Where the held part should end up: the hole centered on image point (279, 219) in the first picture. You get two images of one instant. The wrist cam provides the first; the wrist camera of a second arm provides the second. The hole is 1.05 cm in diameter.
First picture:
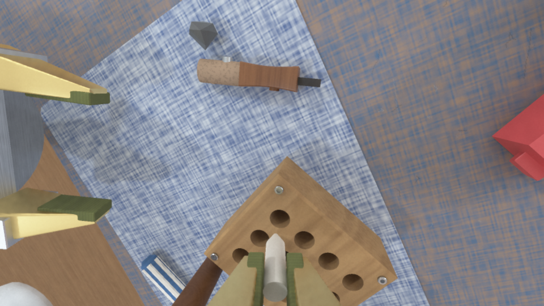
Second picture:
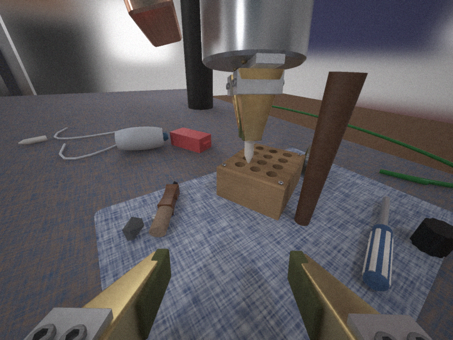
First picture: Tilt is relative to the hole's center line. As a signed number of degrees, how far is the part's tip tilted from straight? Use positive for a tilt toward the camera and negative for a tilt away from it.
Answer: -2°

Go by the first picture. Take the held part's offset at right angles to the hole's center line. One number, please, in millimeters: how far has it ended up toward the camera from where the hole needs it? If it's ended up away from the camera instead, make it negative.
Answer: -8 mm

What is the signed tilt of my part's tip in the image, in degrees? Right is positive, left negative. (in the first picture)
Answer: -9°
